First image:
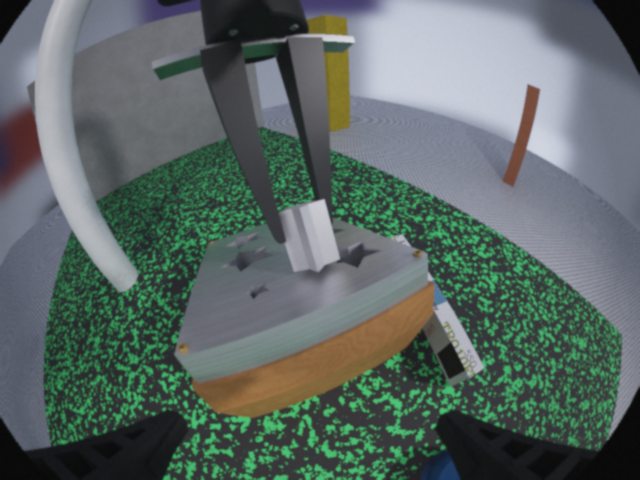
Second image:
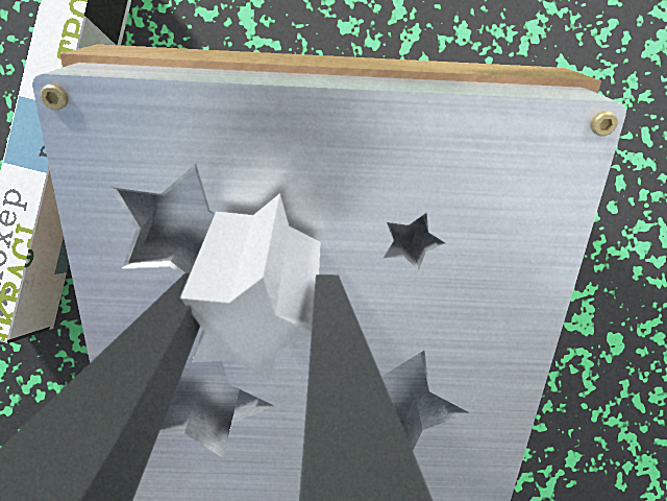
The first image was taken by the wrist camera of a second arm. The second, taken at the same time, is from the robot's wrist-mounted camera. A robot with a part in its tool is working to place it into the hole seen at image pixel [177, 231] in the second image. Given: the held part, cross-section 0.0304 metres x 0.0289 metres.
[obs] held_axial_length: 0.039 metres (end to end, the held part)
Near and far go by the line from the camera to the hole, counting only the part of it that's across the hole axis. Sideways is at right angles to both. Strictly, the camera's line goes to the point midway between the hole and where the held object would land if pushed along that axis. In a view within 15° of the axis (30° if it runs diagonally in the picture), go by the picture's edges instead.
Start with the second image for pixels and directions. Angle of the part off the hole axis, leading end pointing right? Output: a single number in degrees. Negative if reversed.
-2
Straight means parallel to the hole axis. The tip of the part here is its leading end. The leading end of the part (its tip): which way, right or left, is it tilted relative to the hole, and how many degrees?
Left, 2°
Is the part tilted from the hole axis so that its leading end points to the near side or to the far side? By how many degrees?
near side, 5°
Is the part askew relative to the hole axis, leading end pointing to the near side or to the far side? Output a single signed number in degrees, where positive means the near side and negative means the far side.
+5
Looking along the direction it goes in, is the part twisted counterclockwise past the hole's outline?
Yes.
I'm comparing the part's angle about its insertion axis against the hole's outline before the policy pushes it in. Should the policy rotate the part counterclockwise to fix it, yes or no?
No.
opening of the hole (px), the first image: (351, 254)
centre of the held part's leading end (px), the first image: (316, 263)
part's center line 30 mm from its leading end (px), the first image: (303, 219)
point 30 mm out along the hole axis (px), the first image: (342, 212)
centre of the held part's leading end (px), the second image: (264, 241)
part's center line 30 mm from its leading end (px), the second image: (250, 306)
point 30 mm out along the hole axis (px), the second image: (144, 284)
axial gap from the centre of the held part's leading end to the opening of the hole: 3 mm
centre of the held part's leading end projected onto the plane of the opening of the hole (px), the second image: (265, 236)
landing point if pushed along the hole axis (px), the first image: (317, 267)
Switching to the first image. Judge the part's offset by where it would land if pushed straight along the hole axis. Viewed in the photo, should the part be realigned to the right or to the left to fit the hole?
Right
